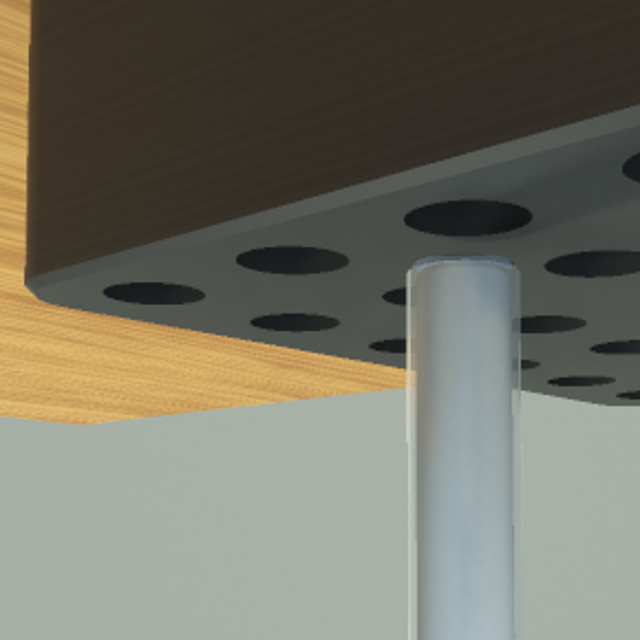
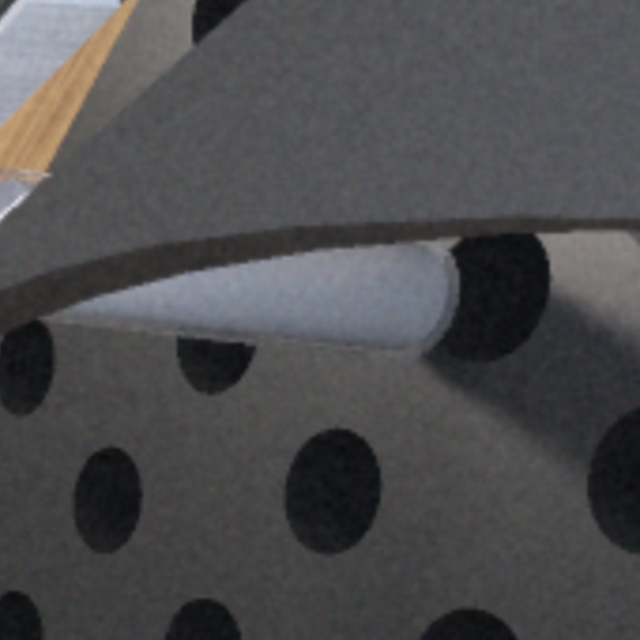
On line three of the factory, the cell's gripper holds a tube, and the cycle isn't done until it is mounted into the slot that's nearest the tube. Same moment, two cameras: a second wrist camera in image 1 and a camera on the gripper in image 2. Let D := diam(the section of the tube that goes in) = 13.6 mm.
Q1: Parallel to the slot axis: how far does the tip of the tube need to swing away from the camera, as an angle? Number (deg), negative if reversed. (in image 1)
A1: -0.1
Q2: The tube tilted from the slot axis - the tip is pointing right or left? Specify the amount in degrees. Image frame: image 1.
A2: 0.2° right
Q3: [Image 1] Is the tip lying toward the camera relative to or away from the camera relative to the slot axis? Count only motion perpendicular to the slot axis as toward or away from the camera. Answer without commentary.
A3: away
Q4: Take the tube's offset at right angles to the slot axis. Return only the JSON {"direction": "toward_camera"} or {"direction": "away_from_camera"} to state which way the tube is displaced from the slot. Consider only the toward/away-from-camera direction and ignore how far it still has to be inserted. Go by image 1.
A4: {"direction": "away_from_camera"}
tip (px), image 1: (463, 265)
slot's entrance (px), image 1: (468, 219)
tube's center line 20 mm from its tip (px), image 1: (464, 429)
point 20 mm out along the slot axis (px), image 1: (470, 389)
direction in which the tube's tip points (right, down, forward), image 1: [0.00, -1.00, 0.09]
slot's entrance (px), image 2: (488, 292)
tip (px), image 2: (413, 298)
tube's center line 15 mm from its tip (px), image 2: (310, 284)
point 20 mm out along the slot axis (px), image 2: (350, 273)
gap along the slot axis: 0.004 m
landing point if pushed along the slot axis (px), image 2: (439, 302)
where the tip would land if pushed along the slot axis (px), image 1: (462, 233)
